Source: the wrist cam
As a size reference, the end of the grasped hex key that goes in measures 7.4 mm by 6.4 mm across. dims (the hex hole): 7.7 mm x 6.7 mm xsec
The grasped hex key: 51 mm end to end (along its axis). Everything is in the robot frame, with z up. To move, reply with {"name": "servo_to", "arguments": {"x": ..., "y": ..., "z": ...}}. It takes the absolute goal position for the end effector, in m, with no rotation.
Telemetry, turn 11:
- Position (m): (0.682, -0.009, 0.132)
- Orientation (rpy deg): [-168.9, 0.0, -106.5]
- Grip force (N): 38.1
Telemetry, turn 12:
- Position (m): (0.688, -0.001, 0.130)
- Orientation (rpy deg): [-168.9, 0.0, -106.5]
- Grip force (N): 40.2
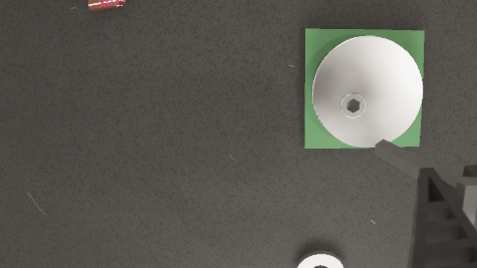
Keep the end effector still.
{"name": "servo_to", "arguments": {"x": 0.688, "y": -0.001, "z": 0.130}}
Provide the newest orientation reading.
[-168.9, 0.0, -106.5]
